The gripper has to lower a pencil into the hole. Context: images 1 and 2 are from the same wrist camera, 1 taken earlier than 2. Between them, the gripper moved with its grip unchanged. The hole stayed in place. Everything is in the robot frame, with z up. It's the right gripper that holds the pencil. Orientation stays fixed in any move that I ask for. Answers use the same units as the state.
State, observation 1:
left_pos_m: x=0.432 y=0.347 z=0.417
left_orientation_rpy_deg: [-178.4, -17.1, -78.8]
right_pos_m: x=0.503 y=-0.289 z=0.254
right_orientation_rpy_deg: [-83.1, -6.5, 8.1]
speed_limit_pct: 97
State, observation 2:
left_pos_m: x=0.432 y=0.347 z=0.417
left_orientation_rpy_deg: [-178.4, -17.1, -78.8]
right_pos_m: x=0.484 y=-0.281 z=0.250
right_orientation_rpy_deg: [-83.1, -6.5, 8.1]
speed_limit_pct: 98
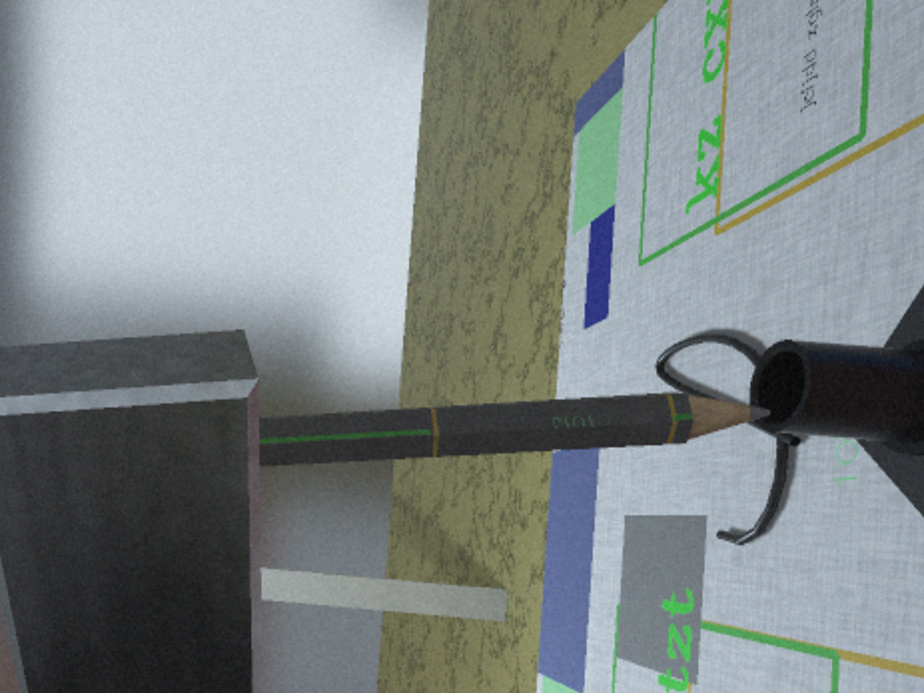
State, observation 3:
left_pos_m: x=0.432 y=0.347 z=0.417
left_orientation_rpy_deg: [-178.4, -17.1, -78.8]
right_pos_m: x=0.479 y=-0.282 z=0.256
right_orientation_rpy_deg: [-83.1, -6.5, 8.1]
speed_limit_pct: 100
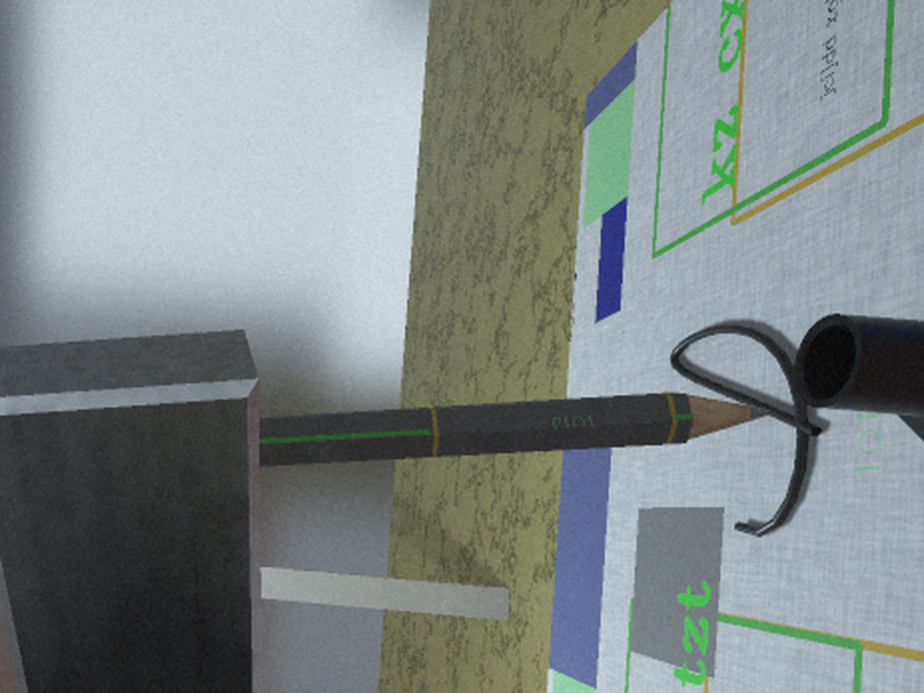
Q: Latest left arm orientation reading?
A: [-178.4, -17.1, -78.8]
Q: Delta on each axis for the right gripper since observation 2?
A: x=-0.005 y=-0.001 z=0.006
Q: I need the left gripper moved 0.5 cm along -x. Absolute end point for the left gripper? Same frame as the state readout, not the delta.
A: x=0.427 y=0.347 z=0.417
